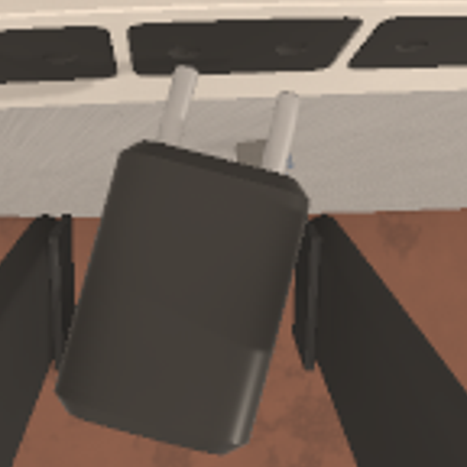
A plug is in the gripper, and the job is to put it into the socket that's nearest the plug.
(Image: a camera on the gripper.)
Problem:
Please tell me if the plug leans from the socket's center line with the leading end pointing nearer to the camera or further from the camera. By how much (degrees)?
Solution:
Further, 2°
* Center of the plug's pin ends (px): [239, 81]
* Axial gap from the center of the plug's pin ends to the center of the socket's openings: 4.7 mm
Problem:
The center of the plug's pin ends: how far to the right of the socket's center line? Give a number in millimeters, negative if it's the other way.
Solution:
-0.5
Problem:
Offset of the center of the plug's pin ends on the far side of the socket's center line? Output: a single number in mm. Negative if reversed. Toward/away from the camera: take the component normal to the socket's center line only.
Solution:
3.8
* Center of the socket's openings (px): [239, 50]
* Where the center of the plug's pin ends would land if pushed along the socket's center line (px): [237, 56]
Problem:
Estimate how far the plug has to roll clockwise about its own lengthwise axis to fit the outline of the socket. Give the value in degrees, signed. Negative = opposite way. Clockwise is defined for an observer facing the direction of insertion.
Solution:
1
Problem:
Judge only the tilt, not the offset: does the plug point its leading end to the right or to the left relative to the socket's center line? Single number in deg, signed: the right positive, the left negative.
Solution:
17
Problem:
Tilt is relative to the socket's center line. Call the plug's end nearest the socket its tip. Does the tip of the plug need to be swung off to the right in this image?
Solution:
No.
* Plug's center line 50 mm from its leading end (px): [167, 356]
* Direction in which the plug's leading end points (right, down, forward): [0.25, -0.94, 0.21]
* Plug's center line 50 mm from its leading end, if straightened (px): [255, 364]
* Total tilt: 17°
